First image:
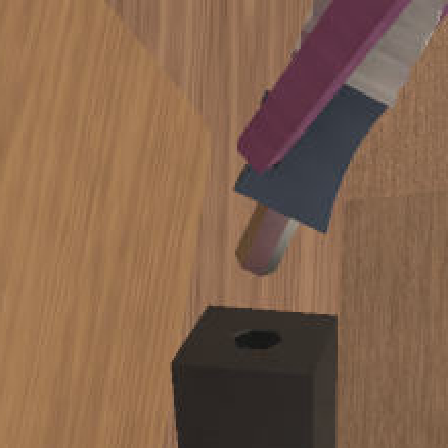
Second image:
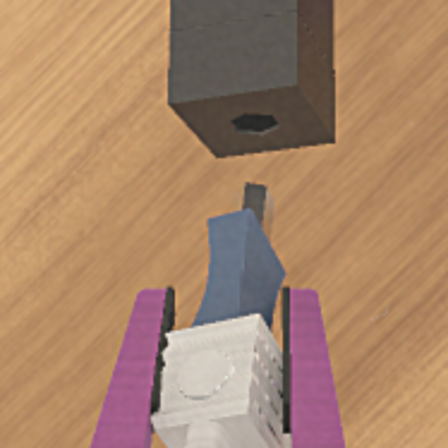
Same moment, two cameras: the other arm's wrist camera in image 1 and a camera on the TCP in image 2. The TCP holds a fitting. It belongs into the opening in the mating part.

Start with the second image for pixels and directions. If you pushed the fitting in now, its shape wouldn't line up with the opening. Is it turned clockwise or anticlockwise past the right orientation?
It's turned anticlockwise past it.
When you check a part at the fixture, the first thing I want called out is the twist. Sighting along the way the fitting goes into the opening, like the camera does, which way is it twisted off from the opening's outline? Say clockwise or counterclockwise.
counterclockwise
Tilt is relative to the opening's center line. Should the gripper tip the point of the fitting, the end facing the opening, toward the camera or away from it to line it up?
Toward the camera
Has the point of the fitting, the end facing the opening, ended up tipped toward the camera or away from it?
Away from it
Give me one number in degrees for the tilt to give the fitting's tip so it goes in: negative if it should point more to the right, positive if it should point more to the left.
+4.8°
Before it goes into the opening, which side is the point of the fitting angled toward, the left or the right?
It's angled toward the right.
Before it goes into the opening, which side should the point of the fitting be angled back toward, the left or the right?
It should be angled back toward the left.
